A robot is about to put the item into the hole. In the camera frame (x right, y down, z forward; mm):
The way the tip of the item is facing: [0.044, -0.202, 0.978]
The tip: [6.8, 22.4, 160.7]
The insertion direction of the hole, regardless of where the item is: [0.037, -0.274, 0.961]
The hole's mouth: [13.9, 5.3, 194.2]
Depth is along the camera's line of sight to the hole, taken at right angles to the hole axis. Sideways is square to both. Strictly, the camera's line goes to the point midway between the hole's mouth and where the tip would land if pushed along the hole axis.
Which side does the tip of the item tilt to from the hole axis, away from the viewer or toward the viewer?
away

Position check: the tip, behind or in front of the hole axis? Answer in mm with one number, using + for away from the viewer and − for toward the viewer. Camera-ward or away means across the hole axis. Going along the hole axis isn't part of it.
6.9

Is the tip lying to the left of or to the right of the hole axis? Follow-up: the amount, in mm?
6.2 mm left
